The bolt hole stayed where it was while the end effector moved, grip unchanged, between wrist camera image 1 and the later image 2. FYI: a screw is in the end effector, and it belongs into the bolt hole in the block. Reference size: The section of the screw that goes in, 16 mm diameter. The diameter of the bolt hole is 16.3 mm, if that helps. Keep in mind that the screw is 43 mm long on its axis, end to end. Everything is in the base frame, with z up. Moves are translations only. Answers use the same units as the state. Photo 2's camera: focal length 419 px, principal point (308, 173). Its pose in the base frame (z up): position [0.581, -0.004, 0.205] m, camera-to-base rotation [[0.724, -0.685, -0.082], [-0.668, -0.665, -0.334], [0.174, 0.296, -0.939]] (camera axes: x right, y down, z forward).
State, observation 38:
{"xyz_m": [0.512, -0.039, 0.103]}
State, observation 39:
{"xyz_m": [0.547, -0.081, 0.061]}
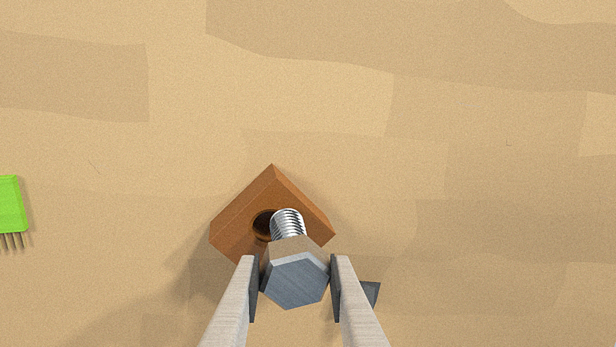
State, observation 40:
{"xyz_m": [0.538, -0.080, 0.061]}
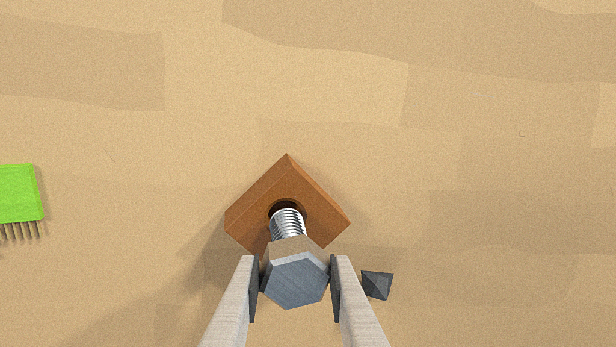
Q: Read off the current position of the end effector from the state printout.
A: [0.538, -0.080, 0.061]

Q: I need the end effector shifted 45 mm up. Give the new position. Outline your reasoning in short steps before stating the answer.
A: Now at [0.538, -0.080, 0.061]
Move by [0.000, 0.000, 0.045]
x: 0.538 + 0.000 = 0.538
y: -0.080 + 0.000 = -0.080
z: 0.061 + 0.045 = 0.106
Answer: [0.538, -0.080, 0.106]

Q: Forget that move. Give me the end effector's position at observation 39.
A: [0.547, -0.081, 0.061]
